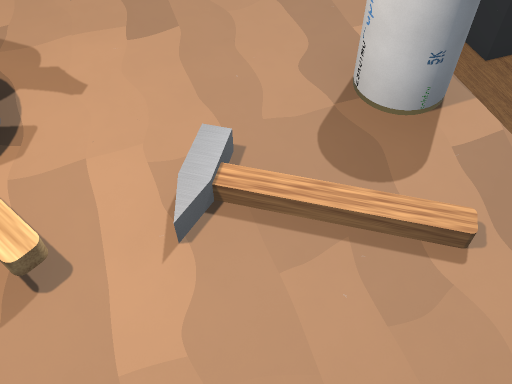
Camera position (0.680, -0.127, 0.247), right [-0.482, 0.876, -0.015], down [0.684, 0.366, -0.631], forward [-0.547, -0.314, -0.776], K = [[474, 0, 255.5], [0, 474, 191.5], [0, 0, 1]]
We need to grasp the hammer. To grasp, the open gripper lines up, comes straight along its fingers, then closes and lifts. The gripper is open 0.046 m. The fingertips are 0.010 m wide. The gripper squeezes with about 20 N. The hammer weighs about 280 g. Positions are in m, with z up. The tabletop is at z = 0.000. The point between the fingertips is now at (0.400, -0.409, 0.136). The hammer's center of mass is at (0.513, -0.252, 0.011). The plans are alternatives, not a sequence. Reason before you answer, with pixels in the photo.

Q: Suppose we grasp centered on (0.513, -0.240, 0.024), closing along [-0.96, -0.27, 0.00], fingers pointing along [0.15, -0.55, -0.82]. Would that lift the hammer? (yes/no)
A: Open fingertips: (222, 197) and (241, 144)
Their height above the table: 0.024 m
Way in: clear.
Between the pads: nothing. They close 0.006 m short of it.
Answer: no

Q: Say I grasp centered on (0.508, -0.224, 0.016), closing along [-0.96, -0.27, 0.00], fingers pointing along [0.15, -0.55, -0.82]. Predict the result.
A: Open fingertips: (250, 209) and (266, 155)
Their height above the table: 0.016 m
Way in: clear.
The fingers overlap it by 0.004 m from their tips.
Width at the pads: 0.019 m
Once gripped, the pads press on it head-on.
Weight: about 280 g
Center of mass: (217, 175)
The pads can hold that.
Answer: It's held firmly, and lifts cleanly.
